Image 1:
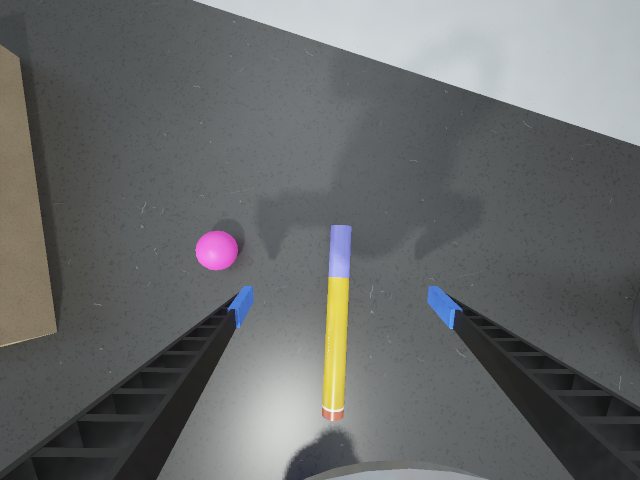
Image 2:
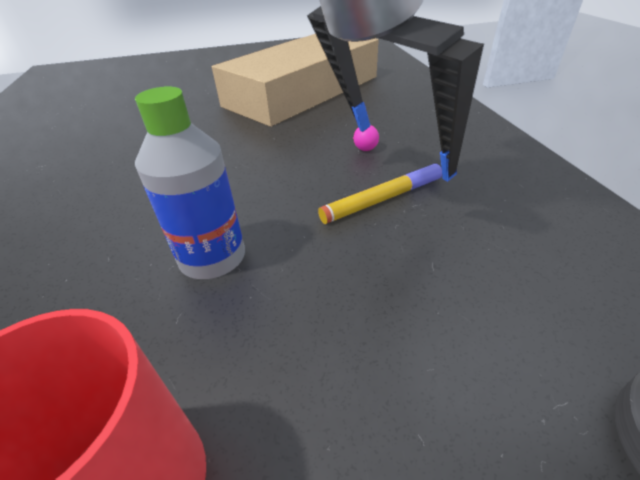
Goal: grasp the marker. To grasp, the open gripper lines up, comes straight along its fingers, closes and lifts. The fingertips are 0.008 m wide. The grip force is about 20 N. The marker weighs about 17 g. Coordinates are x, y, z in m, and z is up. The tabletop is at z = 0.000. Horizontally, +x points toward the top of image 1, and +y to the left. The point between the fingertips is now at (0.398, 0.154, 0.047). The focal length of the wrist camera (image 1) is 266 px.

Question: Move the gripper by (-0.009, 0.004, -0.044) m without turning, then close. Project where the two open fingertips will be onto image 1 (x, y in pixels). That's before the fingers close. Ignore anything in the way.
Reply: (261, 301) and (400, 301)

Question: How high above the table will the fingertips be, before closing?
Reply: 0.004 m

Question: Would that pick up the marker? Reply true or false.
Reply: true

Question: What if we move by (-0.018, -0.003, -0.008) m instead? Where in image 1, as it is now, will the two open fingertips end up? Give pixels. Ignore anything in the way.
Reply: (261, 322) and (429, 322)

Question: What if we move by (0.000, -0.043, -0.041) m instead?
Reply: (321, 289) and (461, 289)

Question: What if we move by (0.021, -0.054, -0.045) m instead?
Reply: (335, 262) and (471, 262)

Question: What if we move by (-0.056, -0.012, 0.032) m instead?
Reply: (257, 416) and (484, 417)
